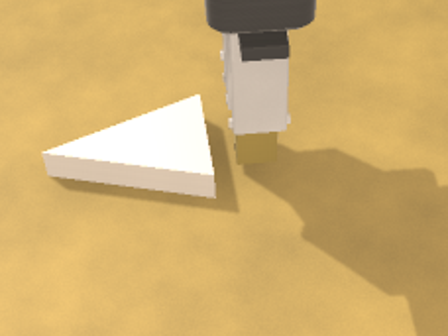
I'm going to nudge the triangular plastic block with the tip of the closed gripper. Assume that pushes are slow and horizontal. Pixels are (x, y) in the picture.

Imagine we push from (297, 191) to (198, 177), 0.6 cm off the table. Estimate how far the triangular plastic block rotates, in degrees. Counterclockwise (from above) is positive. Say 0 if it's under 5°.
-8
